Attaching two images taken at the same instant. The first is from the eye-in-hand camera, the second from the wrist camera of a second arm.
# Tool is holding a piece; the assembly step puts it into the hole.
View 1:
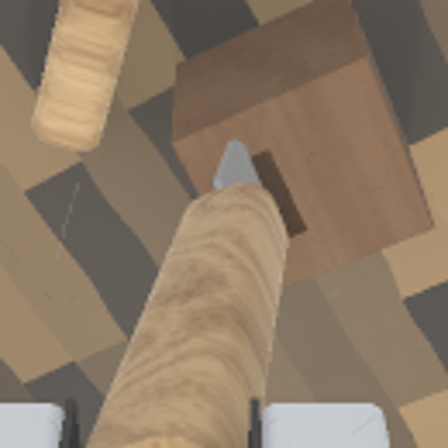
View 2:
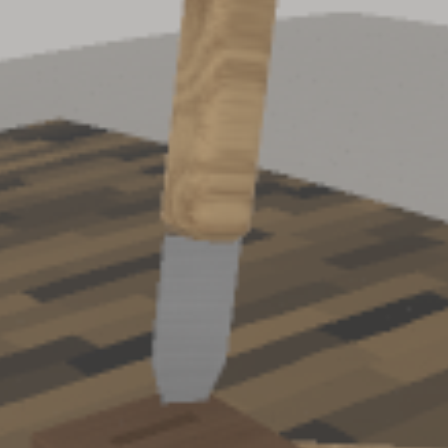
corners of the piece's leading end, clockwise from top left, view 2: (161, 402), (204, 399), (206, 400), (163, 403)
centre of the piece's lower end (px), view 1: (252, 169)
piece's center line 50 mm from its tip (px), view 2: (215, 133)

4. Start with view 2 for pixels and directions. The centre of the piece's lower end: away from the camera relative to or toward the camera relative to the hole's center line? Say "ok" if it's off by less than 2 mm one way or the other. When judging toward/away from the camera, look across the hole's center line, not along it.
away

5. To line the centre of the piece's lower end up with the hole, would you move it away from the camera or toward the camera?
toward
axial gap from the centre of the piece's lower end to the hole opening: 3 mm
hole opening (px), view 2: (154, 429)
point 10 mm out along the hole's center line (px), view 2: (151, 379)

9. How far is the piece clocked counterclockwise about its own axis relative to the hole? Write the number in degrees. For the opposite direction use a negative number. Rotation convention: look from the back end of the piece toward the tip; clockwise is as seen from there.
-2
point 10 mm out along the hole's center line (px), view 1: (282, 221)
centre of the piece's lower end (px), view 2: (184, 401)
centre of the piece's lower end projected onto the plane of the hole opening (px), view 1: (252, 163)

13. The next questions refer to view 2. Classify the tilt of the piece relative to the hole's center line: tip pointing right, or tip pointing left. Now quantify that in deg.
left, 9°

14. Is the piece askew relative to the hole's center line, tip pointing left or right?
left
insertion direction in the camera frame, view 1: [0.00, -0.60, 0.80]
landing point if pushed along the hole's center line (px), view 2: (184, 414)
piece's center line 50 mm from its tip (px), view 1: (223, 272)

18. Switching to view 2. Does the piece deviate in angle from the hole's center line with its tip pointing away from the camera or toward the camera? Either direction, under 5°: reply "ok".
toward

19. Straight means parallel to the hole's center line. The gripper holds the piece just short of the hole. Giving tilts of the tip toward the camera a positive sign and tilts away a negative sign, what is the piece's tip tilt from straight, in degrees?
+8°
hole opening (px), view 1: (279, 194)
